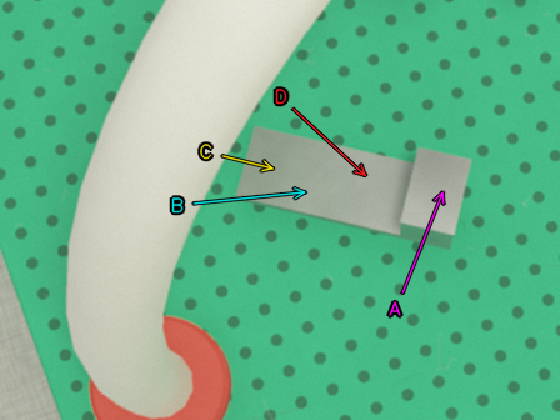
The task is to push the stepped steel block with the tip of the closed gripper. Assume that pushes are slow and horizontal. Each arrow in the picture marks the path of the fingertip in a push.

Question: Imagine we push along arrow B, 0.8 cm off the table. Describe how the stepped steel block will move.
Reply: It slides along with almost no turn.
